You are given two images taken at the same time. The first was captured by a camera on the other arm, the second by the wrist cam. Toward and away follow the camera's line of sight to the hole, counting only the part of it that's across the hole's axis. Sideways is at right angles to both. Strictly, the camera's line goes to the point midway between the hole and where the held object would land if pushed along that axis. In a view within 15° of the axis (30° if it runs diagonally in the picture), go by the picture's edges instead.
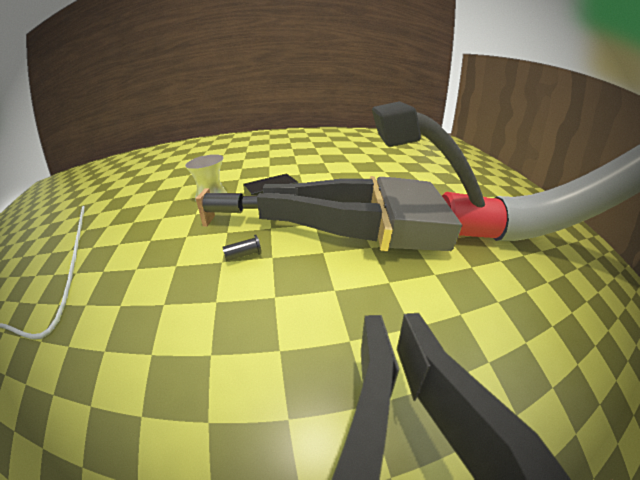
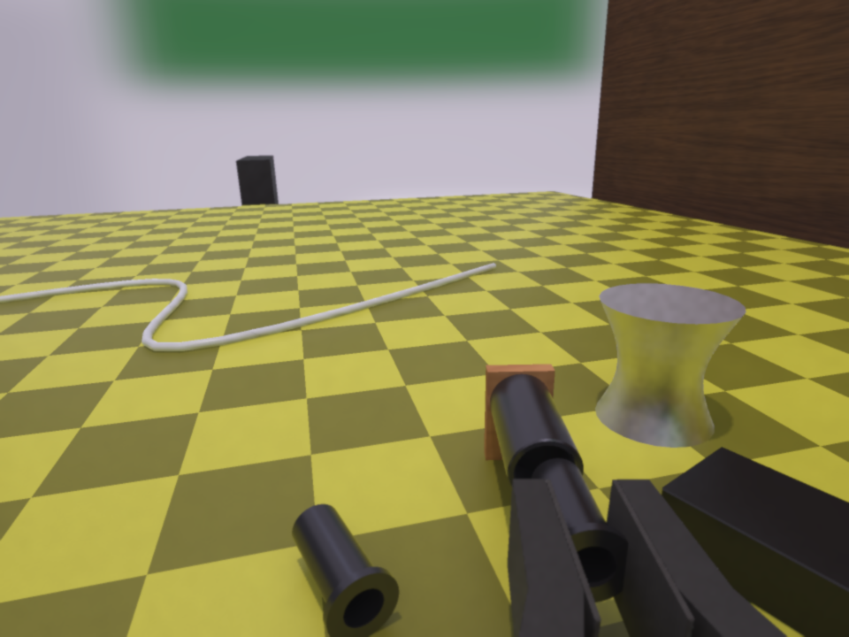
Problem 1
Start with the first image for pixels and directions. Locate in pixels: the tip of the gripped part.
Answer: (244, 202)

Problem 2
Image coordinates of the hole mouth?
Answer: (241, 203)

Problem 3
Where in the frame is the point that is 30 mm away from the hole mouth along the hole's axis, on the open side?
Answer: (271, 204)

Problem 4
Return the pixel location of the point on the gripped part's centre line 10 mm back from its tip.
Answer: (254, 202)

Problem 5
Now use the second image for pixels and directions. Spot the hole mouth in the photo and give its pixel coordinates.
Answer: (545, 472)

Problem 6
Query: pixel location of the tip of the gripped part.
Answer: (556, 481)

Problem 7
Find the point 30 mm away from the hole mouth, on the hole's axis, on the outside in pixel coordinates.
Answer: (578, 565)

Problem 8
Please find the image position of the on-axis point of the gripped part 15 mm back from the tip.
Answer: (572, 519)

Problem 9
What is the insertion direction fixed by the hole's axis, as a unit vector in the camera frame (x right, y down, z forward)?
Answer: [0.00, -0.33, 0.94]

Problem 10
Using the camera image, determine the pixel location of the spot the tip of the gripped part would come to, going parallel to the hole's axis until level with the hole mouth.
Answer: (553, 473)

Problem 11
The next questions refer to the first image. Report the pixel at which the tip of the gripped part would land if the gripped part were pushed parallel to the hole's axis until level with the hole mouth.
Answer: (242, 202)

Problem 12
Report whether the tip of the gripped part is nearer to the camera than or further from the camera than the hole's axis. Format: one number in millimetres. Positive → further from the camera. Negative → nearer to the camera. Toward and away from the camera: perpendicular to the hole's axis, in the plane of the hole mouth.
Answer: 2

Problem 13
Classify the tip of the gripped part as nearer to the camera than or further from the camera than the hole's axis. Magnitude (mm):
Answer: 2 mm further

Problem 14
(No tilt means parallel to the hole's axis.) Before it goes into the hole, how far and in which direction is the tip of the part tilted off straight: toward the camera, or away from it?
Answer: 2.3° away from the camera

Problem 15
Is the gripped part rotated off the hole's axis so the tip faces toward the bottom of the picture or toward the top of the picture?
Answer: Down

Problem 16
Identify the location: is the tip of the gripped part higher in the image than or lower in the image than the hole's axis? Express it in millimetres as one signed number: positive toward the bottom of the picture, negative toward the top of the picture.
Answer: -1

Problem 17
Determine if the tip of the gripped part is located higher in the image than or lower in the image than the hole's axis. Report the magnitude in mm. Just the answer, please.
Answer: 1 mm higher
